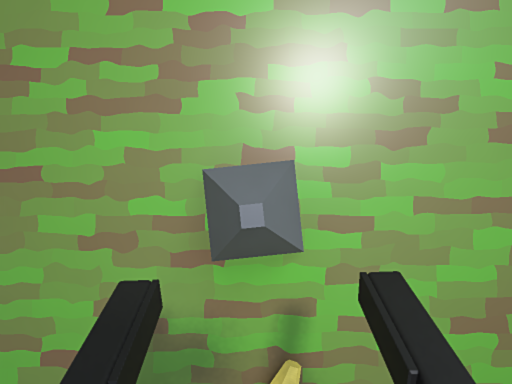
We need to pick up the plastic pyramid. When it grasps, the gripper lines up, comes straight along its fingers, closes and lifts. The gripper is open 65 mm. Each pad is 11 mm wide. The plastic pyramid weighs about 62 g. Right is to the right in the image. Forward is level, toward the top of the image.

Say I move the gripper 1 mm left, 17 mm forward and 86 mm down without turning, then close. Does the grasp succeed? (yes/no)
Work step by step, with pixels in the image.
Open fingertips: (199, 222) and (316, 218)
Their height above the table: 19 mm
Way in: clear.
The fingers overlap it by 27 mm from their tips.
Width at the pads: 41 mm
Once gripped, the pads press on it about 25° from head-on.
Weight: about 62 g
Center of mass: (252, 211)
The pads can hold that.
Answer: yes

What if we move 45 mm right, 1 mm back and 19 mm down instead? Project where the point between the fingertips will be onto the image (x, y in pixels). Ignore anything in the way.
(378, 280)

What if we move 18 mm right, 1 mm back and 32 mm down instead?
(303, 271)

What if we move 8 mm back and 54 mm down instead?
(259, 276)

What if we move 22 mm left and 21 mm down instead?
(203, 275)

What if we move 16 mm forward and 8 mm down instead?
(259, 238)

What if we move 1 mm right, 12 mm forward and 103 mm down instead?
(259, 226)
